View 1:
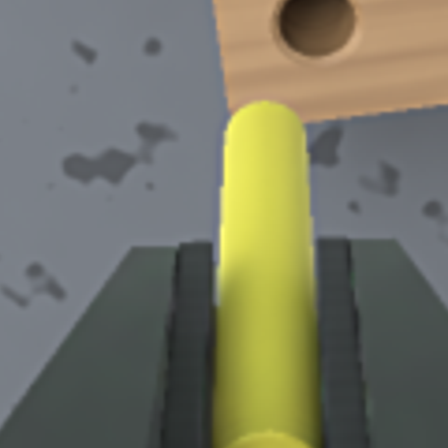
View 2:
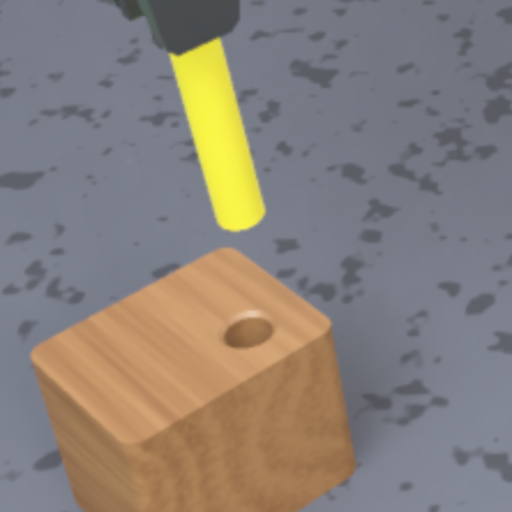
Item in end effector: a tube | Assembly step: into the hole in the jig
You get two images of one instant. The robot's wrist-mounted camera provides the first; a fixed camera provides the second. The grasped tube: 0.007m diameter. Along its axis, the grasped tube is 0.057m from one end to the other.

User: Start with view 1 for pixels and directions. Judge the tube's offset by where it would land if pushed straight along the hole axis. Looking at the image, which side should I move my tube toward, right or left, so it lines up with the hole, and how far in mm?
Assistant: Right, 6 mm
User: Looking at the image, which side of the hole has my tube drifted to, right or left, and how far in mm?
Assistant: Left, 6 mm
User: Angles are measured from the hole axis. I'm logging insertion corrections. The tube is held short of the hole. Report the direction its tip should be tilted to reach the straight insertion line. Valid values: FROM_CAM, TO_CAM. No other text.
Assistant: TO_CAM
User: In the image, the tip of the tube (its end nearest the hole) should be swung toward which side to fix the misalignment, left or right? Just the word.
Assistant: left
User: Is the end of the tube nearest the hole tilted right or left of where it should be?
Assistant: right
